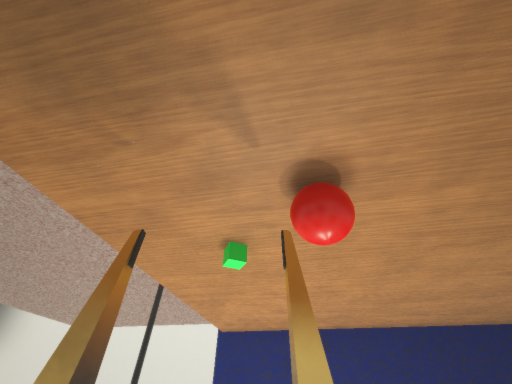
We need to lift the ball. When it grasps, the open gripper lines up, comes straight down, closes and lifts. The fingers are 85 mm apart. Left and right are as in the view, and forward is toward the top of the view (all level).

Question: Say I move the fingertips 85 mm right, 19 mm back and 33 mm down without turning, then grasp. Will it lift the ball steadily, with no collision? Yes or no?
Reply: Yes

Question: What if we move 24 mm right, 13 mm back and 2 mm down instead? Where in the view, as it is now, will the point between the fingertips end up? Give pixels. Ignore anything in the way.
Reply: (251, 240)

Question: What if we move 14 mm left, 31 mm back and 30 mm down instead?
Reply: (205, 219)

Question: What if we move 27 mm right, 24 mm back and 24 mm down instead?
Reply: (256, 221)

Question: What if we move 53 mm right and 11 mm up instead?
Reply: (300, 248)
